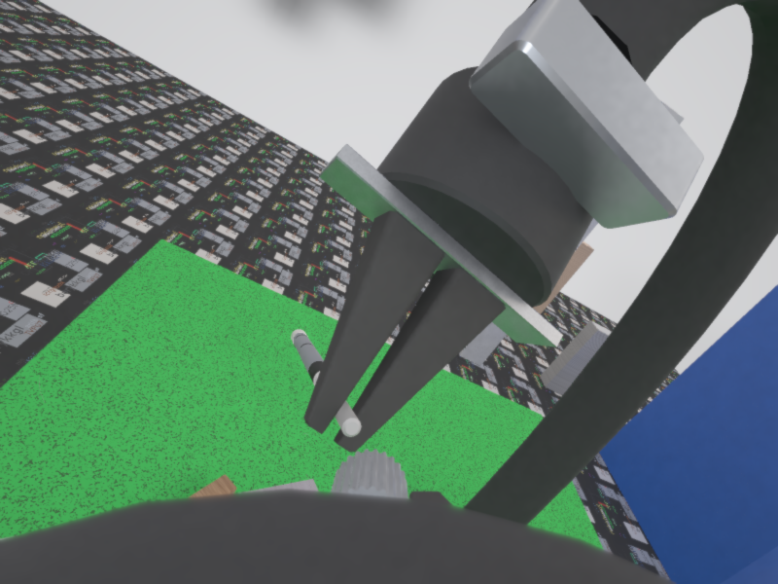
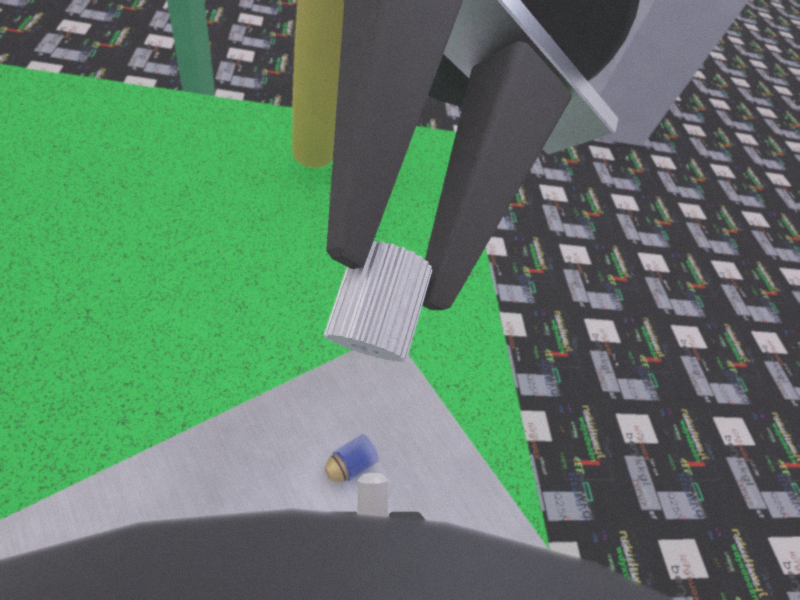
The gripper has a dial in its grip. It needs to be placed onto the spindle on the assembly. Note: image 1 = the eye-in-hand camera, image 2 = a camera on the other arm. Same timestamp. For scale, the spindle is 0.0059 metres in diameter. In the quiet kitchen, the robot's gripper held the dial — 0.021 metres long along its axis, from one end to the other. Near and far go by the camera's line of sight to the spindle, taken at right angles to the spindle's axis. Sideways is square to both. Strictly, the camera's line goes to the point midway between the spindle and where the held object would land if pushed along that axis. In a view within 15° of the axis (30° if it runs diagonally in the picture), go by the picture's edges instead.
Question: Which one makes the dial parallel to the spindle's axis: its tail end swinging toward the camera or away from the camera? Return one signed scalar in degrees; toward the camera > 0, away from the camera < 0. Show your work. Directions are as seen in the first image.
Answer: Leading end at (370, 485)
10 mm back along its center line: (368, 504)
If it were straight, that would be at (381, 507)
The difference has a component of 8.1 px toward the camera
At about 3.91 px/mm, that's 8.1 / 3.91 = 2.1 mm
Its tail end leans asin(2.1 / 10) = 12° that way, so its leading end points away from the camera
Final answer: -12

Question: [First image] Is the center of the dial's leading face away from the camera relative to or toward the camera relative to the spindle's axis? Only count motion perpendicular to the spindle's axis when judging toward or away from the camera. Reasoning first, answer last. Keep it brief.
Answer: The first image: leading end at (370, 485), spindle at (352, 428)
The second image: leading end at (364, 348), spindle at (372, 475)
Let g be the gap along the axis, d the offset away from the first image's camera, and s the offset to the right in the first image
s ≈ -3.1 mm
In the first image it looks 14.0 mm out along the axis: 0.43 g + 0.9 d + 0.02 s = 14.0
In the second image it looks 25.2 mm out along the axis: 0.98 g + 0.1 d - 0.18 s = 25.2
Solving: g = 24.8 mm, d = 3.8 mm
Final answer: Away

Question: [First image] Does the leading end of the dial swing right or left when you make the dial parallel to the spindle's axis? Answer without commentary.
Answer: Left

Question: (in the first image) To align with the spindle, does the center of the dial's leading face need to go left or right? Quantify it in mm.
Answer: Right, 3.1 mm
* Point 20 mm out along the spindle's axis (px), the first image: (369, 457)
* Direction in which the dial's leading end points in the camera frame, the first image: [0.01, -0.01, 1.00]
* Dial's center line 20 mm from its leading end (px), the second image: (391, 263)
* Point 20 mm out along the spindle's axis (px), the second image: (373, 371)
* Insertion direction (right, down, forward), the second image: [0.00, 0.99, -0.15]
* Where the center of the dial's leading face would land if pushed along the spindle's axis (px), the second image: (363, 470)
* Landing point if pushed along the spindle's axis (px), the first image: (348, 444)
